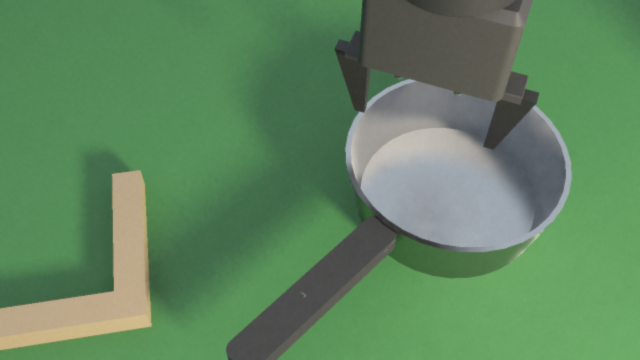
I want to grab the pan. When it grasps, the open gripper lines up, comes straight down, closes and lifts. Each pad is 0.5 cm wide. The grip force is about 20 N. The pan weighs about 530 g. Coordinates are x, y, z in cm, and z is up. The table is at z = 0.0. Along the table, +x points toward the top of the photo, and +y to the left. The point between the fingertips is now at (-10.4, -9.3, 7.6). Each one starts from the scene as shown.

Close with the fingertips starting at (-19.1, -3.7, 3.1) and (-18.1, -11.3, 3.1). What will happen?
A finger hits the pan on the way in.

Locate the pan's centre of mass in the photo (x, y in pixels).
(442, 190)

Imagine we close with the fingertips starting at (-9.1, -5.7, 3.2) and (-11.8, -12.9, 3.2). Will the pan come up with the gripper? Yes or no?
No

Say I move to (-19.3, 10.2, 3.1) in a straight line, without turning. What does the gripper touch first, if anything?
Nothing

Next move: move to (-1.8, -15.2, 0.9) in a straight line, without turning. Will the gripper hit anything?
Yes
